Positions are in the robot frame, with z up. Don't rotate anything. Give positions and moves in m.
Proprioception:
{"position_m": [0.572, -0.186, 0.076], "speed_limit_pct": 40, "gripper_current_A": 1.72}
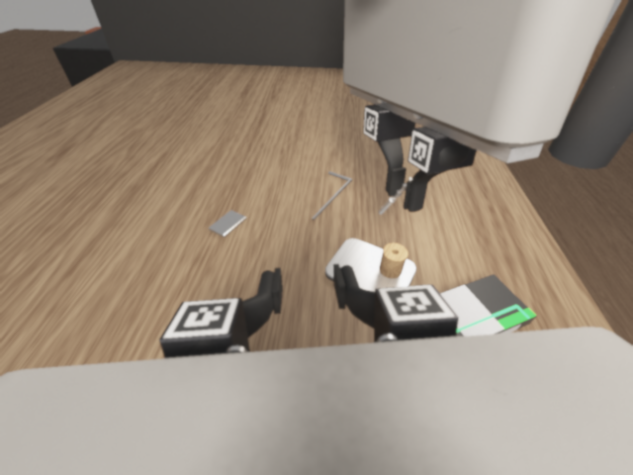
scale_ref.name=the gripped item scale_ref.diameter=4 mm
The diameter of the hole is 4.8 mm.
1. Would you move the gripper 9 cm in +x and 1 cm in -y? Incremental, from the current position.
[0.090, -0.010, 0.000]
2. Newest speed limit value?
40%
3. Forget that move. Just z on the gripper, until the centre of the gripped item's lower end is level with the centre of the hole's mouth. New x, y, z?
[0.572, -0.186, 0.052]
